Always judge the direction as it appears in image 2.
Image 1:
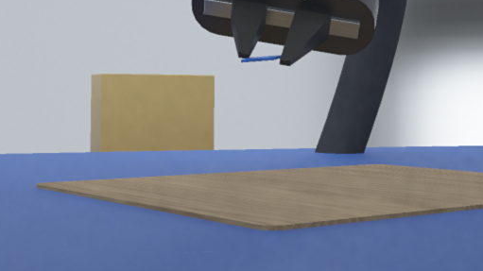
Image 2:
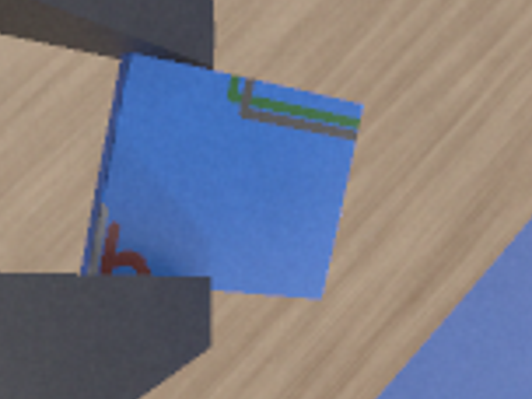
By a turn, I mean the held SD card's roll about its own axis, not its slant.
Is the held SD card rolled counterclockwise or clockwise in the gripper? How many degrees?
clockwise, 14 degrees

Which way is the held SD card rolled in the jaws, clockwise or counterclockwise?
clockwise
